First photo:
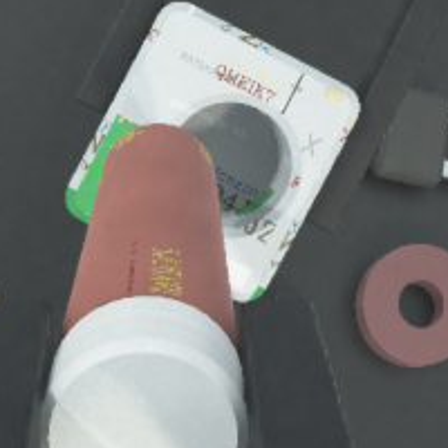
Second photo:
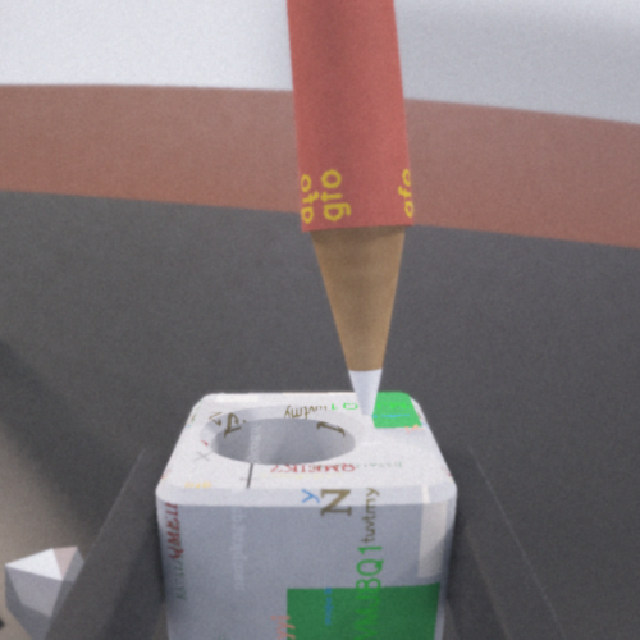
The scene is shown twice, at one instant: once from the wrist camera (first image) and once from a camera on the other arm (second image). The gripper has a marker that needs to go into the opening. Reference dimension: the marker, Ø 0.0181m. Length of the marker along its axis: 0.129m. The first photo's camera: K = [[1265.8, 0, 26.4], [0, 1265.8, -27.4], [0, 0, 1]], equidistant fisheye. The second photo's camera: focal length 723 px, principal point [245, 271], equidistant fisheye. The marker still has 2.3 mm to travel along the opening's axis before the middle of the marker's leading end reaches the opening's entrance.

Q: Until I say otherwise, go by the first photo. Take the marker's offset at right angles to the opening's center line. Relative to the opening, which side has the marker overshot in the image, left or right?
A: Left
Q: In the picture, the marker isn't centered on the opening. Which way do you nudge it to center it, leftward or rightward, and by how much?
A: Rightward, 13.0 mm
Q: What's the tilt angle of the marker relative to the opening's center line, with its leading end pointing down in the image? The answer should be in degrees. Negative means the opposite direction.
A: -7
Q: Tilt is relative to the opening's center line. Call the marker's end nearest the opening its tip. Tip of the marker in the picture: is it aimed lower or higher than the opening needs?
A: higher
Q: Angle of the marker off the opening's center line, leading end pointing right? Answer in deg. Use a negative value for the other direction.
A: 1
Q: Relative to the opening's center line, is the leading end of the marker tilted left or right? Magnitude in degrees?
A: 1 degree right
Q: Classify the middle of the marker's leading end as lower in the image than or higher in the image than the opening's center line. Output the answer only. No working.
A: higher
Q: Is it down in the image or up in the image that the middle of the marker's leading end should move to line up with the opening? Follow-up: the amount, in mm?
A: 4.9 mm down
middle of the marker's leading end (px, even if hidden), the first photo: [160, 141]
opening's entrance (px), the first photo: [230, 165]
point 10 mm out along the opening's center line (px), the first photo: [233, 170]
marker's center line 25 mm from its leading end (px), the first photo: [158, 171]
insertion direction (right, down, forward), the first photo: [0.09, 0.06, 0.99]
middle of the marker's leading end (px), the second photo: [366, 414]
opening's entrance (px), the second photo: [282, 432]
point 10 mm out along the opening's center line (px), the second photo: [282, 373]
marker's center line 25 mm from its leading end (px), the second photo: [359, 262]
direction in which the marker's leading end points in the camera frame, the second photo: [0.06, 1.00, 0.02]
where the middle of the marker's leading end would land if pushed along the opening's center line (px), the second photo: [366, 427]
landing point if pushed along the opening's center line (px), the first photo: [160, 140]
